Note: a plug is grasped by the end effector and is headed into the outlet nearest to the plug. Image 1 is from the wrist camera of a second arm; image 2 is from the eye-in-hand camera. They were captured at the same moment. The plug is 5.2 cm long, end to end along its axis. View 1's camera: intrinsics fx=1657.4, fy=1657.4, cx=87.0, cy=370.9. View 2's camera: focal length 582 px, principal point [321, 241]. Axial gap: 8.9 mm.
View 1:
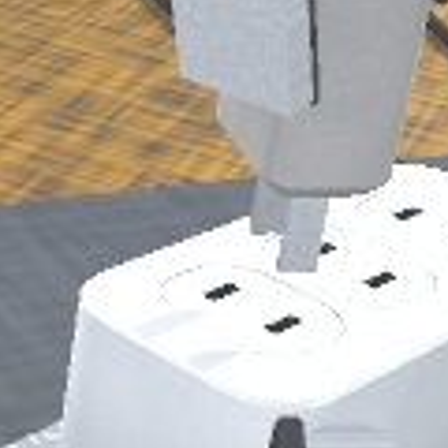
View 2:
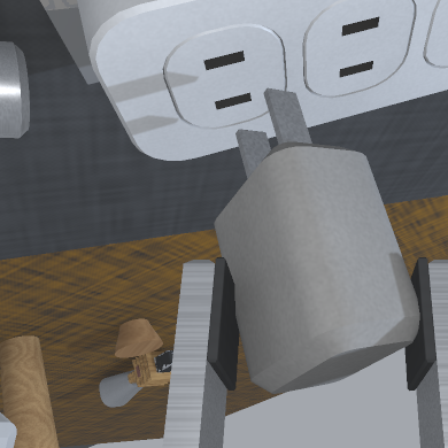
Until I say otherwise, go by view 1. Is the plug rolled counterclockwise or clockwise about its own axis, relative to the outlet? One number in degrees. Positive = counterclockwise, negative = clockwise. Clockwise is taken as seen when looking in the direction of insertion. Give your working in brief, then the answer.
Across its tip, its midline runs from [262, 252] to [299, 251]
Matched to the outlet, that would run from [269, 257] to [293, 246]
So it's rolled about 32° clockwise
=> -32

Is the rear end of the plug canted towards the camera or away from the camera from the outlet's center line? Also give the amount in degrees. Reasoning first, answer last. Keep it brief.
If it were straight, the plug would be seen about 65° from end-on
It's seen about 63° from end-on
Its rear end leans 65 - 63 = 2° towards the camera, so its tip points away from the camera
=> towards, 2 degrees

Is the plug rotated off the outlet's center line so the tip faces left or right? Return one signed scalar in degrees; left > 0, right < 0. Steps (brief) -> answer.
Tip at [281, 252]
30 mm back along its center line: [314, 76]
If it were straight, that would be at [319, 74]
The difference has a component of 3.9 px left
At about 6.69 px/mm, that's 3.9 / 6.69 = 0.6 mm
Its rear end leans asin(0.6 / 30) = 1° that way, so its tip points right
=> -1

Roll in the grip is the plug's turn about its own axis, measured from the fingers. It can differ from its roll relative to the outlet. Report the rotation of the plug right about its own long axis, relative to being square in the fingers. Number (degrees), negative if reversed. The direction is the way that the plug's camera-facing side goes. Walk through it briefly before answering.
Across its tip, its midline runs from [262, 252] to [299, 251]
Square in the fingers, that would run from [269, 257] to [293, 246]
So it's rolled about 32° left
=> -32

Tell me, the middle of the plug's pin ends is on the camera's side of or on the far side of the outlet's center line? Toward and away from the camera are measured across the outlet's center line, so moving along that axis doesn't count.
far side

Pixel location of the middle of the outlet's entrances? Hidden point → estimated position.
[252, 308]

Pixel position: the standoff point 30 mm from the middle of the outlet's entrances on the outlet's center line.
[287, 135]

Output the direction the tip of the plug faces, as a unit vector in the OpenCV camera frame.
[-0.10, 0.84, 0.54]

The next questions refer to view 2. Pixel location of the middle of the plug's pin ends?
[264, 112]

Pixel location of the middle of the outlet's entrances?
[229, 82]

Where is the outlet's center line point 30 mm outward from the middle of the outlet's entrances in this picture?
[271, 211]

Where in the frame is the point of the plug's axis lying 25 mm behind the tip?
[297, 224]

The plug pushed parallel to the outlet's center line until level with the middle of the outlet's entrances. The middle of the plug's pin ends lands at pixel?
[252, 76]

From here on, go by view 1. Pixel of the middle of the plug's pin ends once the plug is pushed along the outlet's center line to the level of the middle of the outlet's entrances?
[271, 300]
